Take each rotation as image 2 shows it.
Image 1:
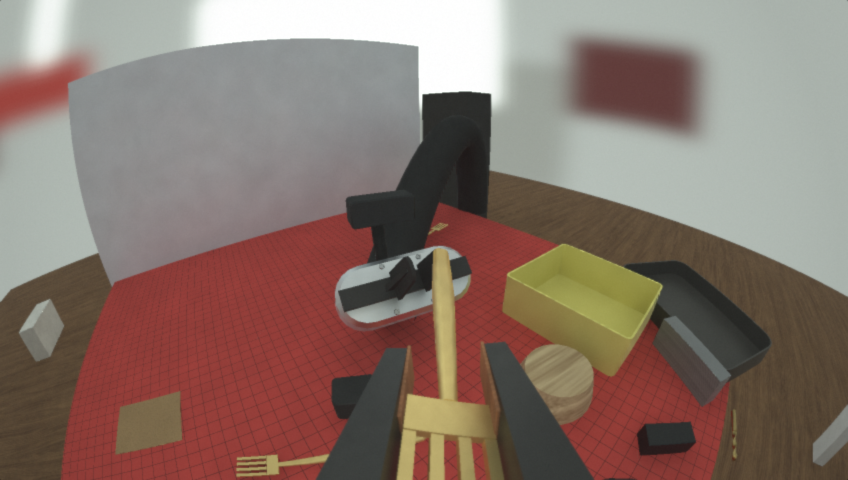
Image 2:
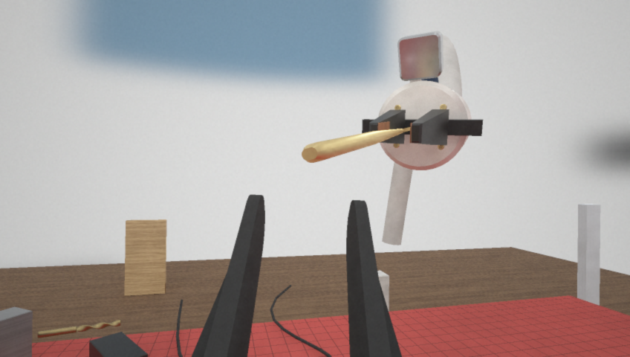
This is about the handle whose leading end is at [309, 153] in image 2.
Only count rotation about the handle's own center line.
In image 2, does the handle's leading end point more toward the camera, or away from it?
Toward
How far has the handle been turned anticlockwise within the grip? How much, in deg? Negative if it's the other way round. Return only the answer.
16
